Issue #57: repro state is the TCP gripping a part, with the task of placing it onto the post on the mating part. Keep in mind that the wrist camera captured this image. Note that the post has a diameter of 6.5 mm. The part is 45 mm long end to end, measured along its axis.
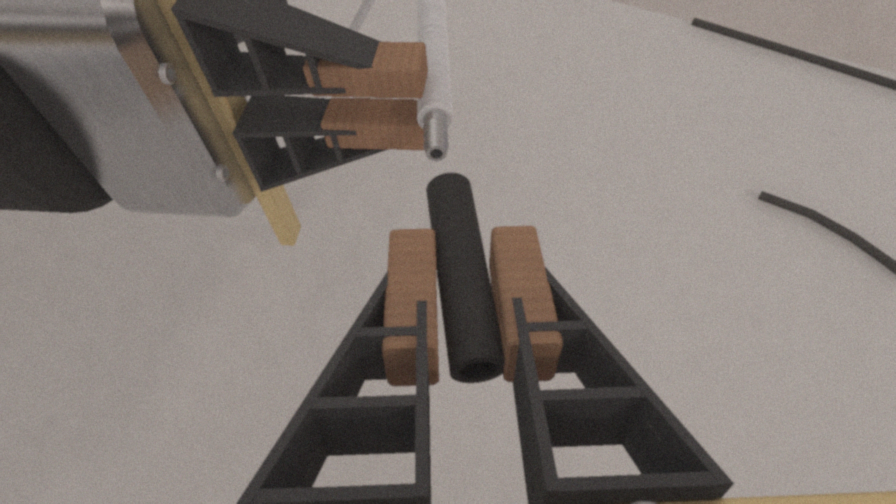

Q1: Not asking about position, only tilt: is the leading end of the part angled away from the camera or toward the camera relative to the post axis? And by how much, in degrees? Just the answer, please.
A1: 0 degrees
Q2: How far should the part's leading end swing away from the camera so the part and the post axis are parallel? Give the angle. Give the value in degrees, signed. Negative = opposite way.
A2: 0
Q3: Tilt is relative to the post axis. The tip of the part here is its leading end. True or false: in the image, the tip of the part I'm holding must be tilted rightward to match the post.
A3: True
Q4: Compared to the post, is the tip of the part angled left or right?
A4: Left.
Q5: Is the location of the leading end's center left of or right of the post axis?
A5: right
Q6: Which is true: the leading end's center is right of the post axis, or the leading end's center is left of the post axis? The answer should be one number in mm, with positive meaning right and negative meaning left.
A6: +2.5
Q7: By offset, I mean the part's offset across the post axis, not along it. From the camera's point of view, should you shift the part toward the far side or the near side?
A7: The far side
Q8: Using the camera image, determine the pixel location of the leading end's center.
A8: (448, 188)
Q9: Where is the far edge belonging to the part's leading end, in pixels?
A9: (449, 203)
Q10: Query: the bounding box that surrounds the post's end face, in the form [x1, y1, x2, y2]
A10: [426, 146, 446, 161]
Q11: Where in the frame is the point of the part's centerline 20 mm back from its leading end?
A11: (459, 257)
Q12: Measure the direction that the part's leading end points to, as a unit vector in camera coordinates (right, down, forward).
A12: [-0.12, -0.79, 0.60]
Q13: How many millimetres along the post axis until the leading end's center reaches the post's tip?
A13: 13.7 mm
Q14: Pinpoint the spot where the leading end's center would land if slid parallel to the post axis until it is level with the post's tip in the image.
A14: (446, 147)
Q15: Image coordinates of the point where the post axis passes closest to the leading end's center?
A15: (437, 194)
